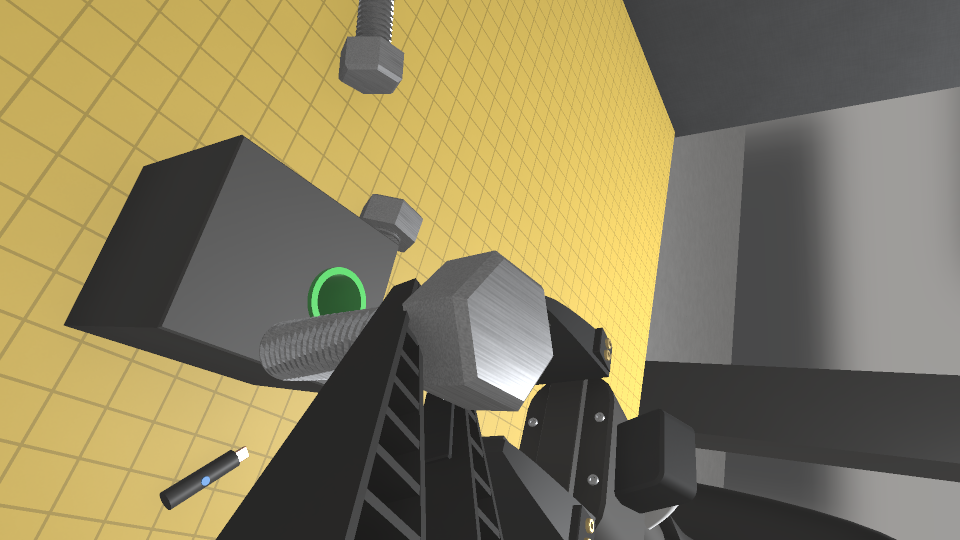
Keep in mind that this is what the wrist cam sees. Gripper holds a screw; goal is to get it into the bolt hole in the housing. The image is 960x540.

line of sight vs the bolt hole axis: 40.8°
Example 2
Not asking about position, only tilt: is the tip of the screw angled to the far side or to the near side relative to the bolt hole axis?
far side
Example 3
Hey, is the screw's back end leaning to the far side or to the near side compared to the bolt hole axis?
near side
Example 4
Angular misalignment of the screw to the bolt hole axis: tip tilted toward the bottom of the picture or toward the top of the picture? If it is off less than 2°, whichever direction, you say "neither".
down
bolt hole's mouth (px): (340, 301)
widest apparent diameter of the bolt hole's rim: 56 px
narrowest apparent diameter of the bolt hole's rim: 43 px
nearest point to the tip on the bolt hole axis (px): (346, 301)
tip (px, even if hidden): (286, 350)
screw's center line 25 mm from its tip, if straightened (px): (336, 353)
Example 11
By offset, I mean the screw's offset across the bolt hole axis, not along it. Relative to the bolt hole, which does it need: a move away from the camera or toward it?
away
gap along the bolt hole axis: 3.7 mm
